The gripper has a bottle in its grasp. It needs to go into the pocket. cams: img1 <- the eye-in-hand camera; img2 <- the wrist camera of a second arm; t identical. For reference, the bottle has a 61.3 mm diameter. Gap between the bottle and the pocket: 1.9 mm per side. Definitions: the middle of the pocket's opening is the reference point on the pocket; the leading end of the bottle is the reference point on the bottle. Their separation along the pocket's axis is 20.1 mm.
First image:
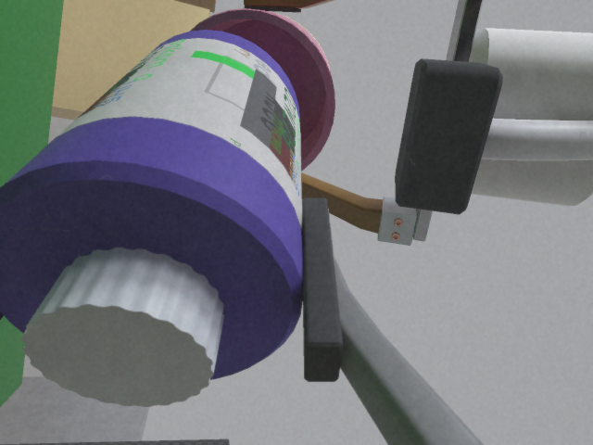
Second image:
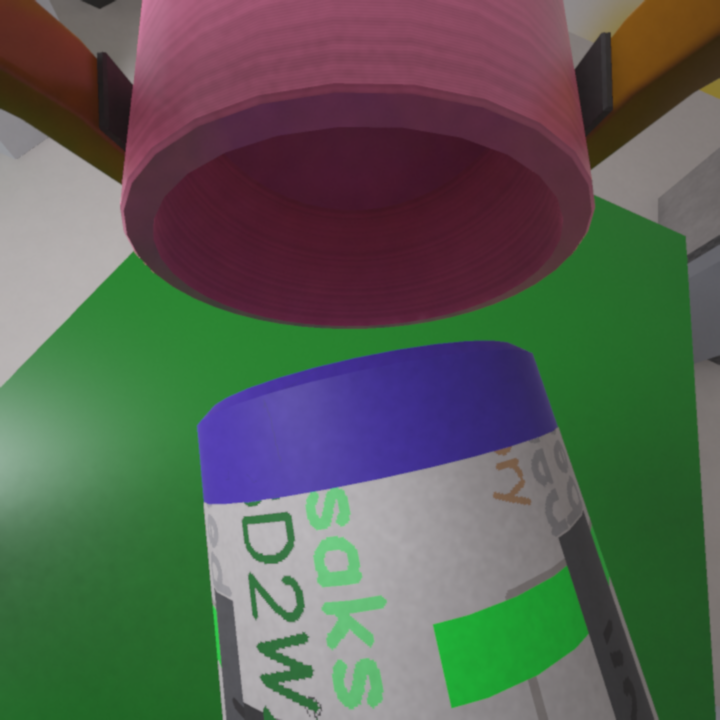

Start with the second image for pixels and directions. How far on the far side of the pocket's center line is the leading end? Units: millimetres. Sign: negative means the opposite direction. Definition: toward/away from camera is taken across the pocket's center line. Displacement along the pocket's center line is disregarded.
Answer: +8.4

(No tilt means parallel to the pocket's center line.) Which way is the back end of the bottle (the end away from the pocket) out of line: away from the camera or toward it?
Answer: Toward it

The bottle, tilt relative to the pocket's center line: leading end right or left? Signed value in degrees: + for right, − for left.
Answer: -10
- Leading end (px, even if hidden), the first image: (218, 118)
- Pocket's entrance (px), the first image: (249, 106)
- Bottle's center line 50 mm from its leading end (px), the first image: (189, 192)
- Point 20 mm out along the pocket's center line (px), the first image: (240, 117)
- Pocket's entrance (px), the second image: (358, 278)
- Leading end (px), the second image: (365, 390)
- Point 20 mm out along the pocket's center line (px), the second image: (361, 385)
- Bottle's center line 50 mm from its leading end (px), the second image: (427, 681)
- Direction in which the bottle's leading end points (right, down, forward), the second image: [-0.20, -0.95, 0.23]
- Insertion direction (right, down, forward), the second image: [-0.02, -0.99, 0.17]
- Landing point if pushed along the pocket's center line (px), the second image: (362, 295)
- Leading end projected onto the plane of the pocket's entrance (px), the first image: (229, 107)
